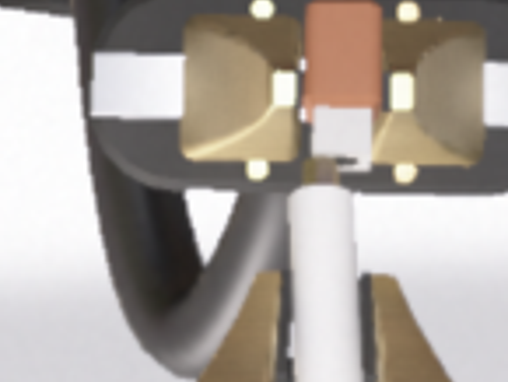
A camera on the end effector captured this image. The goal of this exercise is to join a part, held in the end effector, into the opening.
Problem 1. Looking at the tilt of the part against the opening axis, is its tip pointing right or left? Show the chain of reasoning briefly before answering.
Tip at (320, 162)
20 mm back along its center line: (326, 298)
If it were straight, that would be at (317, 302)
The difference has a component of 8.9 px right
At about 7.26 px/mm, that's 8.9 / 7.26 = 1.2 mm
Its back end leans asin(1.2 / 20) = 3° that way, so its tip points left
Answer: Left
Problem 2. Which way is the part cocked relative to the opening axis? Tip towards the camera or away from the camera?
Away
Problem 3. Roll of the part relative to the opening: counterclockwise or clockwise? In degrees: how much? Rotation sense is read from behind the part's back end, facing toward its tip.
Hard to tell from this view: probably between 2° counterclockwise and 46° counterclockwise. A closer look or another angle would help.
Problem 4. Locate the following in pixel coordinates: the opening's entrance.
(341, 161)
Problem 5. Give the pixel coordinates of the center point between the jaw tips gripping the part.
(325, 287)
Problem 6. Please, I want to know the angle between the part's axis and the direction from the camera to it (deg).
68°
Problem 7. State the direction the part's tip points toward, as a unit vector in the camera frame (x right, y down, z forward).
[-0.04, -0.87, 0.50]
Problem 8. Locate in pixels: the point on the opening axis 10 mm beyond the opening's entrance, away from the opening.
(340, 229)
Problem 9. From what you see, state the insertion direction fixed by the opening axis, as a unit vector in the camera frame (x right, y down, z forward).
[0.02, -0.92, 0.39]
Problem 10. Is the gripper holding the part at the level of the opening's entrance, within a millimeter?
Yes
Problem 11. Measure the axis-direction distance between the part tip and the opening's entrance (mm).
0.5 mm
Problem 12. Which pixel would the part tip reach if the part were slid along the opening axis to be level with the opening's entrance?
(320, 159)
